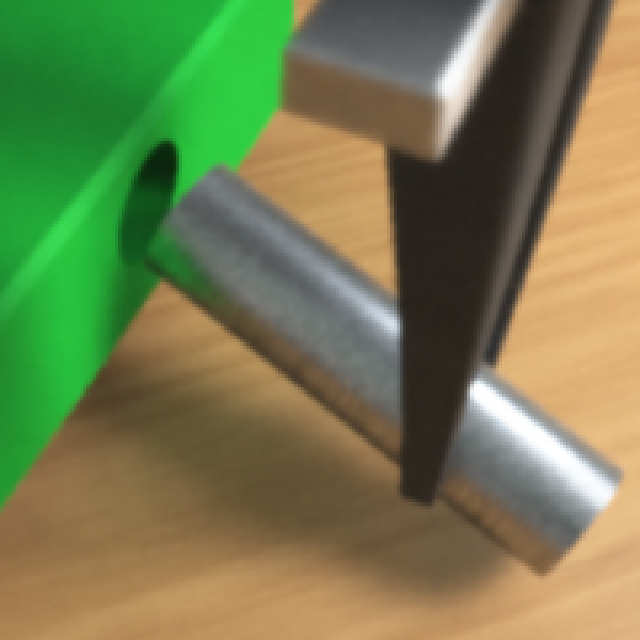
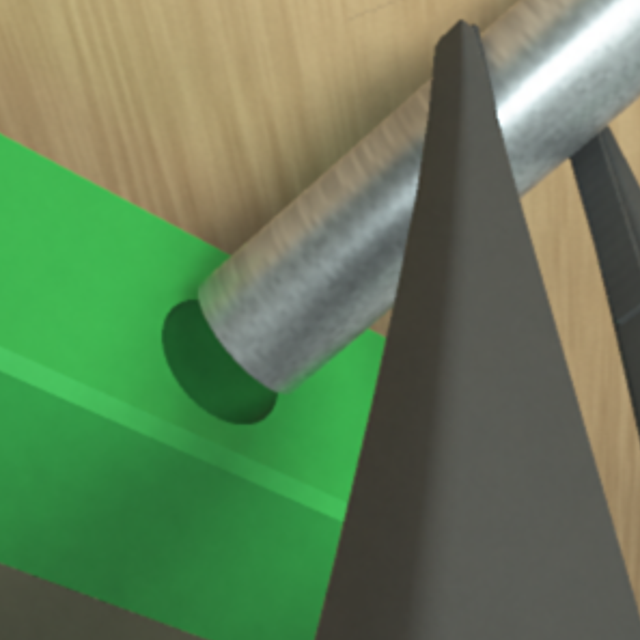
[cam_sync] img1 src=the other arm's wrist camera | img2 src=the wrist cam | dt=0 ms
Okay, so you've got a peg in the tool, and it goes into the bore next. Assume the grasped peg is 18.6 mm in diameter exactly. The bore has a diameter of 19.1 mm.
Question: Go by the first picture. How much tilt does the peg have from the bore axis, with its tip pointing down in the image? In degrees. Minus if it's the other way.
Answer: -18
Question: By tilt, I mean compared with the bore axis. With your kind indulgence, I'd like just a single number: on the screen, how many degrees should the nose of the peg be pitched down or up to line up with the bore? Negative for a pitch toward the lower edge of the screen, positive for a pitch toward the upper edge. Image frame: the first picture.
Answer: -18°
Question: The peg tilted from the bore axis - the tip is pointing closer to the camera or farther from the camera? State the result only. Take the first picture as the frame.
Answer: Closer
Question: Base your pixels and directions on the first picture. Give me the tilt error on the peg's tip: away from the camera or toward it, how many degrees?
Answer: Toward the camera, 4°
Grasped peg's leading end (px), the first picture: (186, 215)
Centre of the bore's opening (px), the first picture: (149, 202)
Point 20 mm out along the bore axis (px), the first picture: (276, 247)
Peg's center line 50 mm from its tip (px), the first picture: (464, 432)
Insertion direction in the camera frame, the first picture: [-0.86, -0.30, 0.41]
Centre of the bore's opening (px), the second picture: (221, 360)
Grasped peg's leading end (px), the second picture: (248, 336)
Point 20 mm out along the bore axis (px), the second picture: (315, 276)
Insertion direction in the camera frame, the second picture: [-0.62, 0.61, 0.48]
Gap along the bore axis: 6.0 mm
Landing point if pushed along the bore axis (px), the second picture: (221, 359)
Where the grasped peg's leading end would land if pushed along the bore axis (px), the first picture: (149, 202)
